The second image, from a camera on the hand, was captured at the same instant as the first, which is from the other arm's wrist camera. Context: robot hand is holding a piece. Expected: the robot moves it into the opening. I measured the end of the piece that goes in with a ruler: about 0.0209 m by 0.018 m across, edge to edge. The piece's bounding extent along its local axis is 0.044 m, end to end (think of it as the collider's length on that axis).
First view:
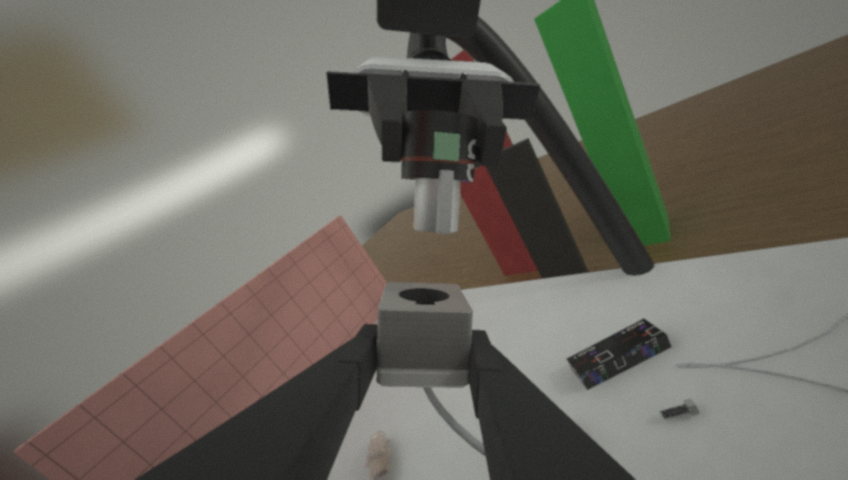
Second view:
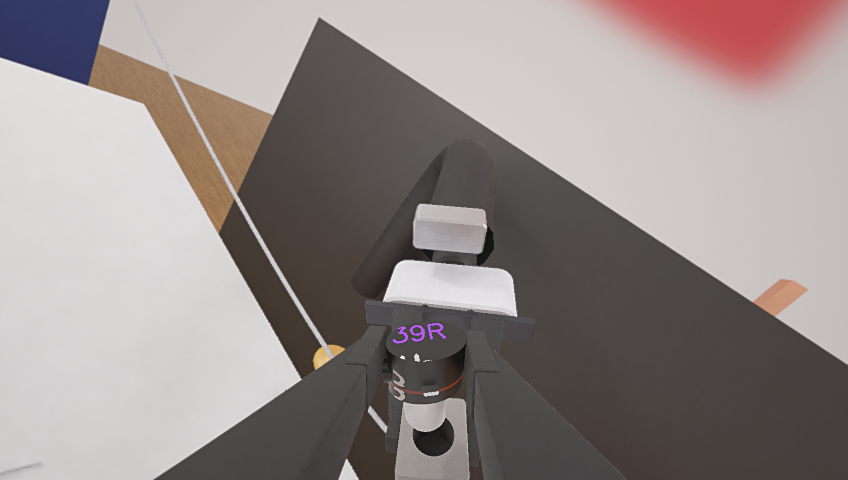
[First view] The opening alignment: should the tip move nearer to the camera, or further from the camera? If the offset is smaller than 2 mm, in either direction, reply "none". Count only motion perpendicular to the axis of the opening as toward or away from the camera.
nearer
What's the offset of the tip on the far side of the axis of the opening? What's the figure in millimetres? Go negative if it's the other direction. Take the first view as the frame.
+5.1
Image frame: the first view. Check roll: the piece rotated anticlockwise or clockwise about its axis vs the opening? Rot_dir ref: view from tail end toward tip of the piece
anticlockwise
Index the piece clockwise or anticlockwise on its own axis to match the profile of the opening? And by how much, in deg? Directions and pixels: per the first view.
clockwise, 12°
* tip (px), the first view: (435, 230)
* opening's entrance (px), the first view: (424, 294)
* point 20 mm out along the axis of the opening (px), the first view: (426, 245)
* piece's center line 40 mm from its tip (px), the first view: (440, 128)
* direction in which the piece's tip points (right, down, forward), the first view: [-0.04, 0.99, 0.13]
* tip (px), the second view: (425, 412)
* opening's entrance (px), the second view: (433, 433)
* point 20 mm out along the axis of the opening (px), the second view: (434, 409)
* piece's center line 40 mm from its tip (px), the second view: (426, 347)
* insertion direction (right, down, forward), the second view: [-0.01, 0.86, 0.51]
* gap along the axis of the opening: 25.7 mm
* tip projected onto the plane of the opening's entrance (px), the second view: (424, 443)
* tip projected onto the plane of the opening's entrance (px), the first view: (432, 291)
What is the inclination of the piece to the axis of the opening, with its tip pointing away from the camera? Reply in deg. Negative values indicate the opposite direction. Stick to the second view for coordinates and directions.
-1
